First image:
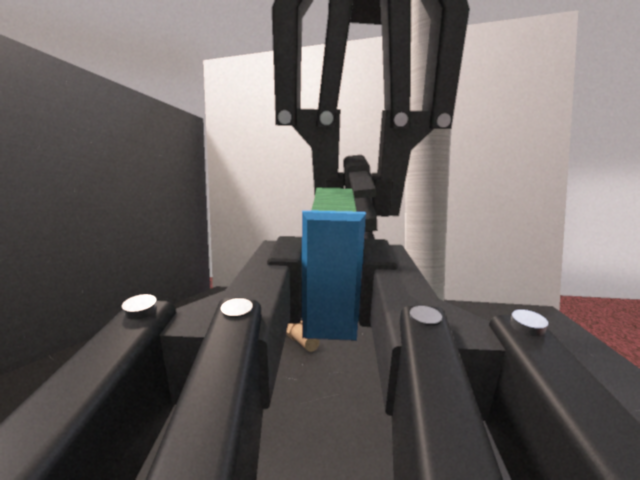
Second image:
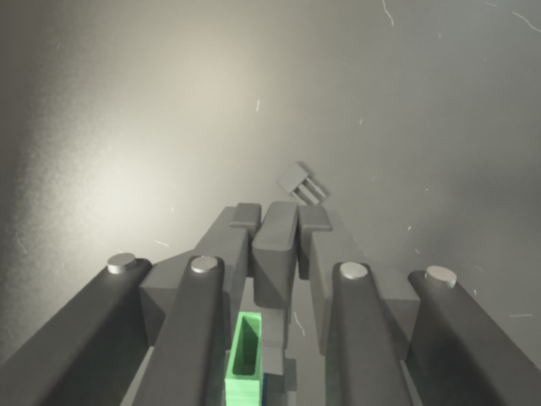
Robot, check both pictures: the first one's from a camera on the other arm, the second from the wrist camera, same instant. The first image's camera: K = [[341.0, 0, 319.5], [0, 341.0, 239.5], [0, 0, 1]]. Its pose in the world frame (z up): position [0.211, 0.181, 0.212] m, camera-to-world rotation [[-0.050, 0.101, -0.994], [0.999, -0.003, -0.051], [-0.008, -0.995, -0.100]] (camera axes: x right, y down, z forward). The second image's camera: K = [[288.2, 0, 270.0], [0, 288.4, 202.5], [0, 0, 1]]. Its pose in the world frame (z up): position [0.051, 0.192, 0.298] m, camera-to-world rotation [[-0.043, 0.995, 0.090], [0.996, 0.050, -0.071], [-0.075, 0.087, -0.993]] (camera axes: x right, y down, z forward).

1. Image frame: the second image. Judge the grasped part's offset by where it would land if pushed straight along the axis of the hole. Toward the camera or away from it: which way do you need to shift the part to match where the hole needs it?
Away

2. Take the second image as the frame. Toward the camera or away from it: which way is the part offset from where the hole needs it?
Toward

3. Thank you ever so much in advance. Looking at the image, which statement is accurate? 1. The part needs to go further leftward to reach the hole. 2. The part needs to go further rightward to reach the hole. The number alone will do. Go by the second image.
1

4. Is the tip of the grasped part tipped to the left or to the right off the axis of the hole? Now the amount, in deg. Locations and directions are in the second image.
1° right

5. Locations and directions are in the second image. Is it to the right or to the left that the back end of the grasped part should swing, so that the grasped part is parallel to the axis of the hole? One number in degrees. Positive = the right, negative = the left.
1

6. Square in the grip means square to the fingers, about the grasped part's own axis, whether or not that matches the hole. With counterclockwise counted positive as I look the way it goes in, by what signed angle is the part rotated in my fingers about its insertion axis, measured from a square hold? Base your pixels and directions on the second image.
-7°

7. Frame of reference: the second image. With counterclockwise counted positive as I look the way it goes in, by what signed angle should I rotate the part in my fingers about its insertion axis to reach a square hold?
7°

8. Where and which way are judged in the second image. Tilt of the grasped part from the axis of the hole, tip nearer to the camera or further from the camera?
further

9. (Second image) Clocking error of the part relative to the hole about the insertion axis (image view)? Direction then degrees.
CW 7 deg

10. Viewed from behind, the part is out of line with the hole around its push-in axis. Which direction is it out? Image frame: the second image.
Clockwise
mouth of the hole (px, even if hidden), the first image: (332, 234)
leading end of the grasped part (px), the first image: (366, 225)
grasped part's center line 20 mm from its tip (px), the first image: (361, 206)
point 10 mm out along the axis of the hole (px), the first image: (333, 224)
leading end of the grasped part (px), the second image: (278, 342)
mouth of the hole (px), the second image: (247, 341)
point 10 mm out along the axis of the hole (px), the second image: (247, 318)
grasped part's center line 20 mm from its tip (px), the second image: (278, 294)
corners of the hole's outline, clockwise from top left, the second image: (242, 314), (261, 315), (254, 376), (231, 374)
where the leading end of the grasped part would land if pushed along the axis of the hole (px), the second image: (277, 349)
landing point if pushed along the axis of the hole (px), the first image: (367, 228)
